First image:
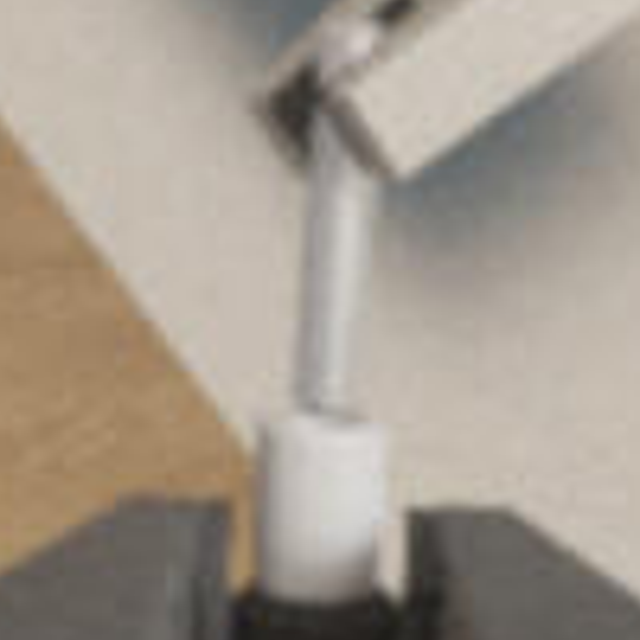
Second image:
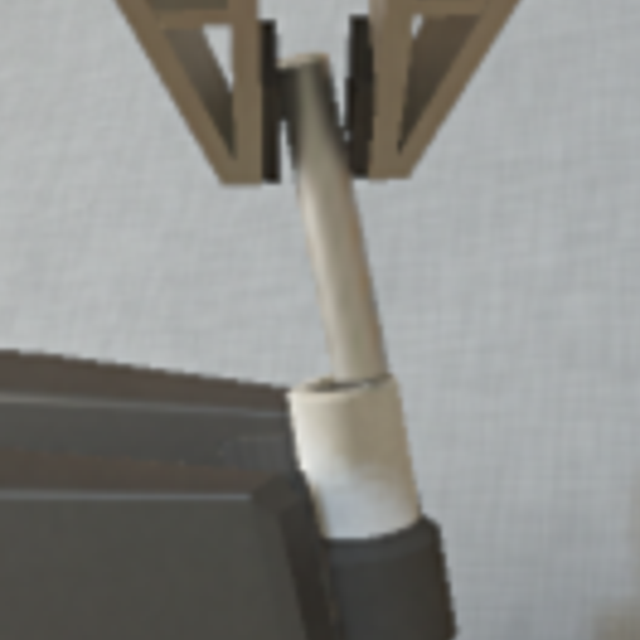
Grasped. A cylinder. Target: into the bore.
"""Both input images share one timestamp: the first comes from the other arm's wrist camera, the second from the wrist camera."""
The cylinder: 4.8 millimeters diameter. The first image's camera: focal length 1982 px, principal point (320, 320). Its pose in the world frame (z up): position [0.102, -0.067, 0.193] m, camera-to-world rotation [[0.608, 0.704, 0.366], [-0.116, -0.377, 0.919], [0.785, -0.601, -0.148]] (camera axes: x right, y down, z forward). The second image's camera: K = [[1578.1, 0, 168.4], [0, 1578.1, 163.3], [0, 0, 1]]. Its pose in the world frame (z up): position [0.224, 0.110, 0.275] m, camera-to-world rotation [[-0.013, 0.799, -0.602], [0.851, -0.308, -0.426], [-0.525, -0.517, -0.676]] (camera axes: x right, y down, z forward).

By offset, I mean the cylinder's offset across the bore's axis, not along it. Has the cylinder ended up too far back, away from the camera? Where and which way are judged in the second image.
No
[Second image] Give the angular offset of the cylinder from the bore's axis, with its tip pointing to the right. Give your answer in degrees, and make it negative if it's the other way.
1.6
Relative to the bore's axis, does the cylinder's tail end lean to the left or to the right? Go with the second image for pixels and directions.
left
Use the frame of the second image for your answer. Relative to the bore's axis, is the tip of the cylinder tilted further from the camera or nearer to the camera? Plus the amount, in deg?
2.3° further
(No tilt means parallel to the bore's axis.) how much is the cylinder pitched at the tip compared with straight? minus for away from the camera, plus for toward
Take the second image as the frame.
-2.3°
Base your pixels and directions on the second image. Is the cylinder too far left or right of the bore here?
right
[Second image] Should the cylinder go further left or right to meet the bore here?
left
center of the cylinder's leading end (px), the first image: (323, 408)
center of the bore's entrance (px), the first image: (321, 418)
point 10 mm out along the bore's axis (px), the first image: (325, 280)
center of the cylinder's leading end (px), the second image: (362, 379)
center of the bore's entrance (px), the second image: (342, 382)
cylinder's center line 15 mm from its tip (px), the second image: (328, 205)
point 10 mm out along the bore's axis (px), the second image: (323, 266)
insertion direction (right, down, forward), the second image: [0.17, 0.98, 0.06]
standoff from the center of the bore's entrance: 0.2 mm
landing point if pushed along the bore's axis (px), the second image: (363, 381)
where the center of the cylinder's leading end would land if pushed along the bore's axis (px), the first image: (323, 411)
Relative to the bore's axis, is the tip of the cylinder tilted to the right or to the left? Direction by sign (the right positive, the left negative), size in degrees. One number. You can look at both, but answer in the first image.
-2.7
